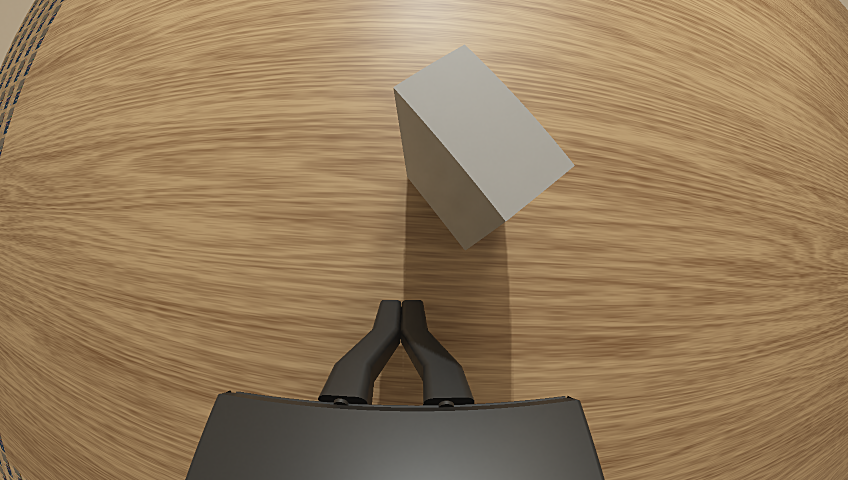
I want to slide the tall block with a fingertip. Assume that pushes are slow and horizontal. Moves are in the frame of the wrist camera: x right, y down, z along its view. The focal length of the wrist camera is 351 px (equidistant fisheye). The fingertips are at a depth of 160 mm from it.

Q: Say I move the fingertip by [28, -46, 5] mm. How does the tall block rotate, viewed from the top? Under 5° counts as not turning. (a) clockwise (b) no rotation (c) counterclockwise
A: c

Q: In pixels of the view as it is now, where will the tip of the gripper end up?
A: [461, 211]

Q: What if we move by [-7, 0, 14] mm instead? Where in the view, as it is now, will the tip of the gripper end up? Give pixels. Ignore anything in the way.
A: [390, 303]

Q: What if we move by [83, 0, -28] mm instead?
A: [598, 316]
